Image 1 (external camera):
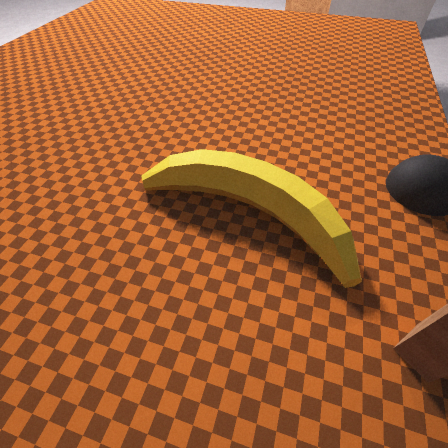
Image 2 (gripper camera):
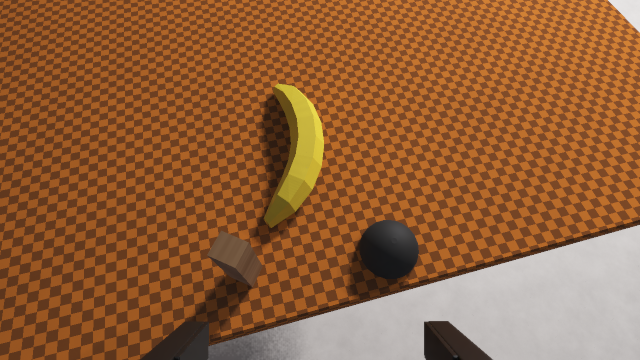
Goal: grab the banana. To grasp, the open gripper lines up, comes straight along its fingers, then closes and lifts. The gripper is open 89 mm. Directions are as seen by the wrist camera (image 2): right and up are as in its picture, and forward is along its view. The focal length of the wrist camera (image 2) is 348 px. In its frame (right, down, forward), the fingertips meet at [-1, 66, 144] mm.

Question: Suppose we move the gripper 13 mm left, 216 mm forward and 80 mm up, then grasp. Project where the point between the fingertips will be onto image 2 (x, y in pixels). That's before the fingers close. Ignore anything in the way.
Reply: [306, 166]

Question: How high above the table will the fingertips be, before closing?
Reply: 10 mm

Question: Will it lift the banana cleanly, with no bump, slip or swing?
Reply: Yes

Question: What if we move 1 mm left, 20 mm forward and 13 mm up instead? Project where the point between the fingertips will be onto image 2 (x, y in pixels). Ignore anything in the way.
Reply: [315, 293]

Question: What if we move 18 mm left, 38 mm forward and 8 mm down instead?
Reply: [283, 320]
